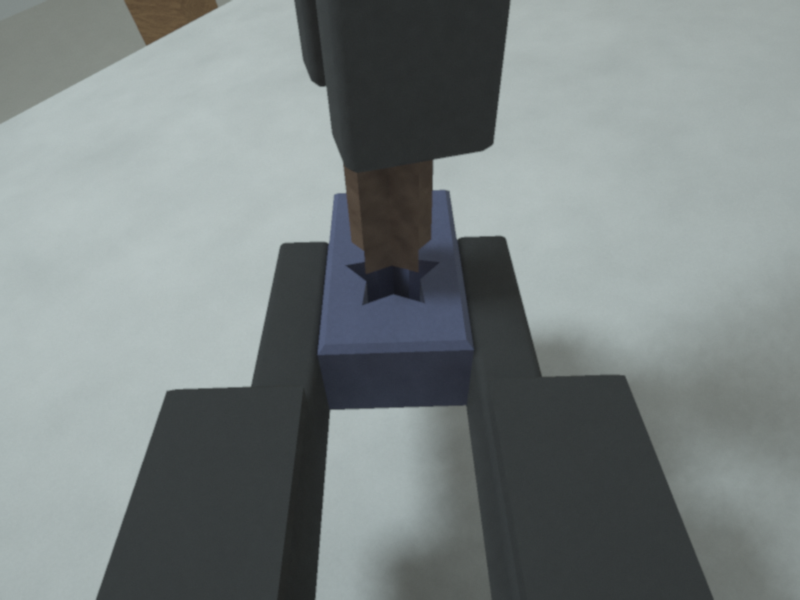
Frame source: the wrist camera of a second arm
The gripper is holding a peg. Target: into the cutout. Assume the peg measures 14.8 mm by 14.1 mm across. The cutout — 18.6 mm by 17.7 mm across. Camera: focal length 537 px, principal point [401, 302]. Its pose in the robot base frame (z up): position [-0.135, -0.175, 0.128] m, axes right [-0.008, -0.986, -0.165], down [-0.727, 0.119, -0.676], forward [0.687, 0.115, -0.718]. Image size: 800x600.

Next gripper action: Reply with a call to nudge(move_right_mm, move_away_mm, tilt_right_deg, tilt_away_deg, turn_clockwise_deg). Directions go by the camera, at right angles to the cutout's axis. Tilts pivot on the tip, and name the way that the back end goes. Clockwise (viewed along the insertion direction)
nudge(0.1, -0.1, 0, 0, 0)
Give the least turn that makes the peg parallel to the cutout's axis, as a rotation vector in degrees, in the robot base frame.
[0, 0, 0]
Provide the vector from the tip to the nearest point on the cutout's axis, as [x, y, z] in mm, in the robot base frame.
[-0.1, -0.1, 0.0]
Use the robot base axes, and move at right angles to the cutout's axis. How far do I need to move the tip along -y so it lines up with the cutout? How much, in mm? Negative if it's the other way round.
0
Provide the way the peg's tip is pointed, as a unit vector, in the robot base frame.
[0.00, 0.15, -0.99]
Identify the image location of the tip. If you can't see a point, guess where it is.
[391, 253]
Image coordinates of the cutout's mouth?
[392, 274]
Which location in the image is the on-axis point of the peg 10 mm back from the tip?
[389, 208]
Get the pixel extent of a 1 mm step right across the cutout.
5.2
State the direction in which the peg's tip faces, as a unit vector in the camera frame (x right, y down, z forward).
[0.02, 0.69, 0.72]
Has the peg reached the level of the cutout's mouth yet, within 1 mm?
No
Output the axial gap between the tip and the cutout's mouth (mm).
5
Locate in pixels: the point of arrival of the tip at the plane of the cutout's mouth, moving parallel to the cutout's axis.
[392, 274]
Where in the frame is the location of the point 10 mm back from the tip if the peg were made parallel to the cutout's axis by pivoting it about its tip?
[389, 208]
